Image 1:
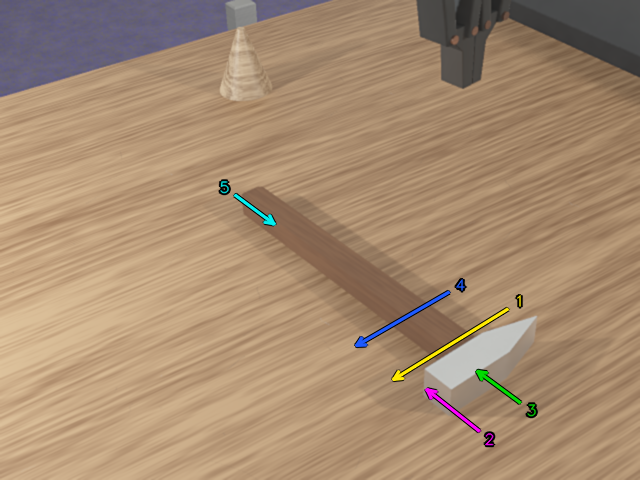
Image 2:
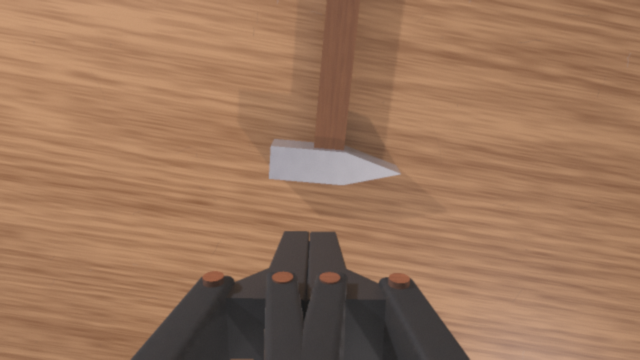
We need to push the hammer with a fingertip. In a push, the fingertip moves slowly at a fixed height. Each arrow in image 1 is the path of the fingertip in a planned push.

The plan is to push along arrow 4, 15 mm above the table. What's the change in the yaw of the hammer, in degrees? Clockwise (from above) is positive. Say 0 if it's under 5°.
-53
